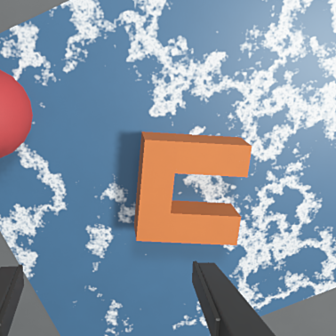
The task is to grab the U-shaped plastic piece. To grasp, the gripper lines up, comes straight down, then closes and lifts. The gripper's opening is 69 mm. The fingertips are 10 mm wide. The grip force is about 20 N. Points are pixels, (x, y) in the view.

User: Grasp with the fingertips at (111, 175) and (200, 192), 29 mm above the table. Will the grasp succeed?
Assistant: No
